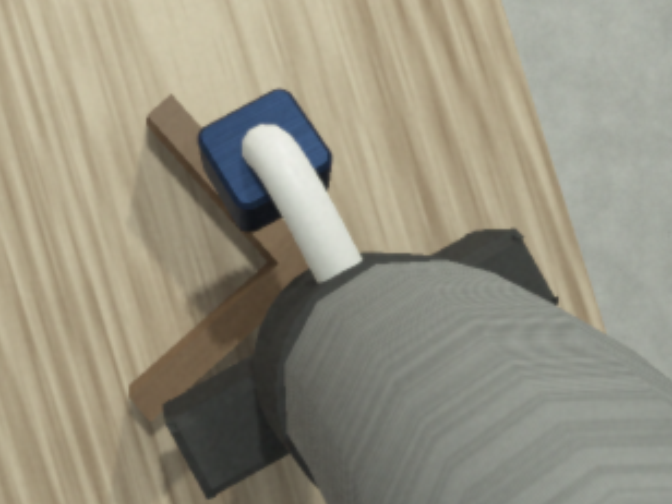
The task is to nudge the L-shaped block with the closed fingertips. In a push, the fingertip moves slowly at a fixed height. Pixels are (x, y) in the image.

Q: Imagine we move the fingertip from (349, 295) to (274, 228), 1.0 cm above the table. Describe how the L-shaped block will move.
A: It slides, and turns counterclockwise by about 25° (seen from above).
